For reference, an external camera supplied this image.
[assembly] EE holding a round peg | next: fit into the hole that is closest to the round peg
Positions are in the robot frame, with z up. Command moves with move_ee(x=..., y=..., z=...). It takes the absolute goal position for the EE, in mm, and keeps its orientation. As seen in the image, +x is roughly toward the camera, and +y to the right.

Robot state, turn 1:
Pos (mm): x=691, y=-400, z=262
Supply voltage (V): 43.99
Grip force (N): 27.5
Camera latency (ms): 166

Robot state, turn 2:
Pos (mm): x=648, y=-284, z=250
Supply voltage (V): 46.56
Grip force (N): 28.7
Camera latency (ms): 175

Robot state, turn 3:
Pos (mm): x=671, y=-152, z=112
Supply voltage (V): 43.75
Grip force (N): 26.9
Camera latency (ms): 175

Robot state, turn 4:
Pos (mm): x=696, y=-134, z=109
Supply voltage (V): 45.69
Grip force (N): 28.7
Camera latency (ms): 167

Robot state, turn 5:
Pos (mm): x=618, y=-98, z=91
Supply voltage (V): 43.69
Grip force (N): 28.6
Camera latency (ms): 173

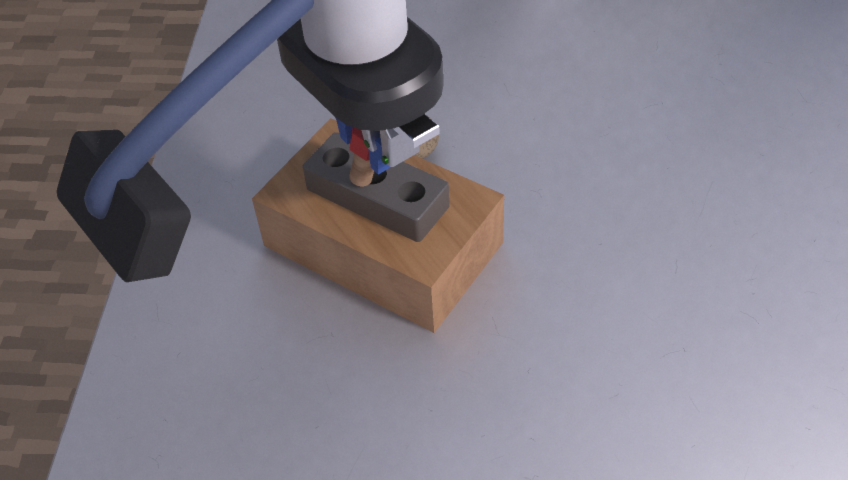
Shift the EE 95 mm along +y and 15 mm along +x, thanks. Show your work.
Now at x=618, y=-98, z=91
Move by x=15, y=95, z=0
x: 618 + 15 = 633
y: -98 + 95 = -3
z: 91 + 0 = 91
So: move_ee(x=633, y=-3, z=91)
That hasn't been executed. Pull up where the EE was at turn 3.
x=671, y=-152, z=112
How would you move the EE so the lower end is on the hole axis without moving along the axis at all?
move_ee(x=613, y=-91, z=91)
